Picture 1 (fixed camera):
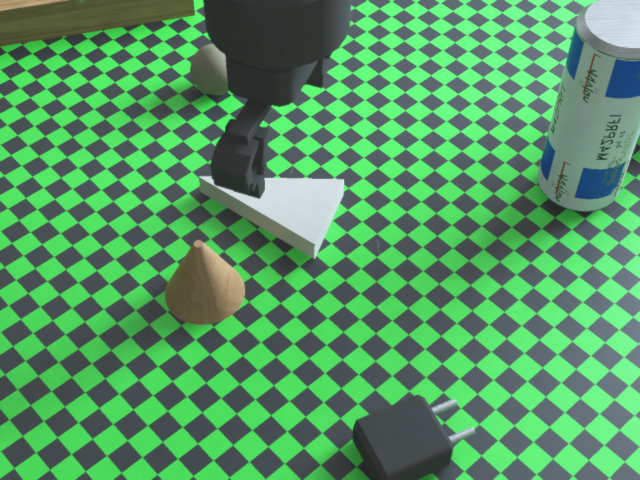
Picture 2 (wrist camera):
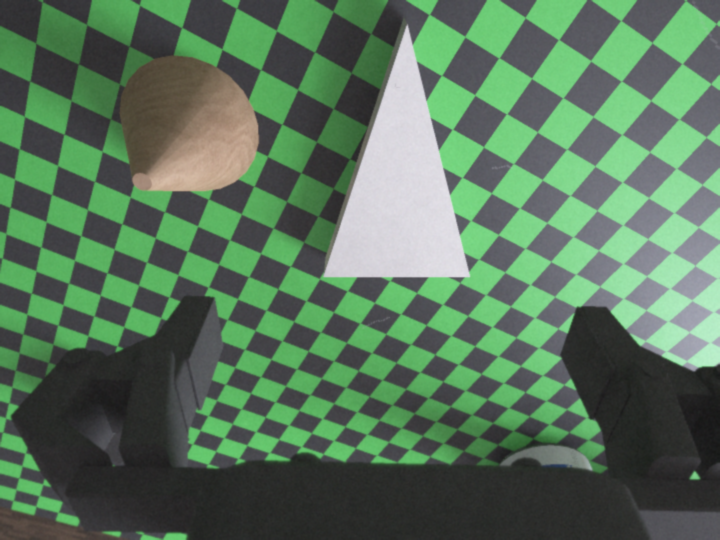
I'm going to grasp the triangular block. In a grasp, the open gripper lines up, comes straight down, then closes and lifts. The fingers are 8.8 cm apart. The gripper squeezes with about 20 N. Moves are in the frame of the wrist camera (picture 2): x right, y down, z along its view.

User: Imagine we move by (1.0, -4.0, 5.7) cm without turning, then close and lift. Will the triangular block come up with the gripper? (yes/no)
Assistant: yes
